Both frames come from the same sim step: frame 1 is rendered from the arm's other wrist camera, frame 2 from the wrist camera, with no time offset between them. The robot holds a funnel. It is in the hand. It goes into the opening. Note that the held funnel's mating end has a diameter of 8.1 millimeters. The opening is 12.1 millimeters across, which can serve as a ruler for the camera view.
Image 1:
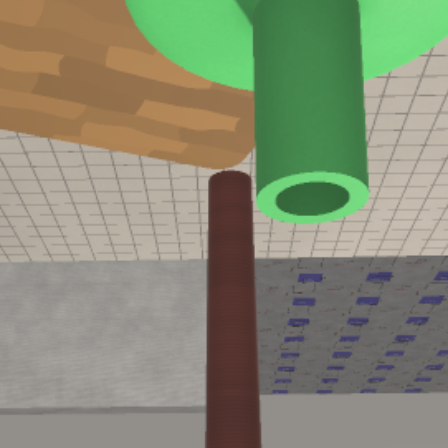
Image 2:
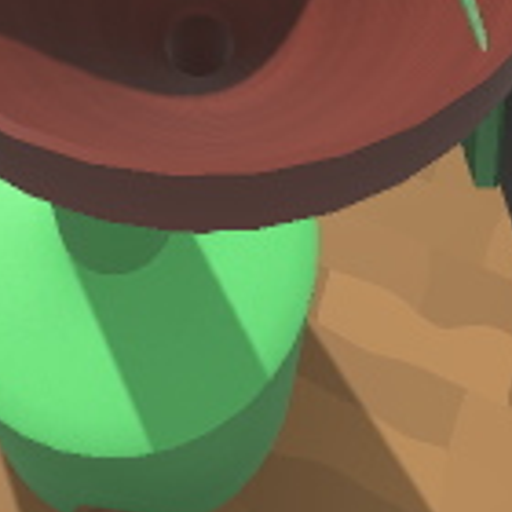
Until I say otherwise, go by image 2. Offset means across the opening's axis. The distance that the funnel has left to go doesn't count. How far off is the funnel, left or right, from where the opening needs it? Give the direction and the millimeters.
12.0 mm right

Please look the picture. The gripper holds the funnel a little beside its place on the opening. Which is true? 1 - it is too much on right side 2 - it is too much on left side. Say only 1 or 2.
1

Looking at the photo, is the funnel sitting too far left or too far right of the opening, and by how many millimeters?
Too far right, 12.0 mm

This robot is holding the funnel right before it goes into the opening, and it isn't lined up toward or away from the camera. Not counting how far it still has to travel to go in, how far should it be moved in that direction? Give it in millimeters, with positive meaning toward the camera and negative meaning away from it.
-12.7 mm

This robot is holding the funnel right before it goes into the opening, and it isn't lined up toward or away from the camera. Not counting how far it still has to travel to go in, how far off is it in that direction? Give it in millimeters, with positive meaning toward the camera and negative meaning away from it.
+12.7 mm
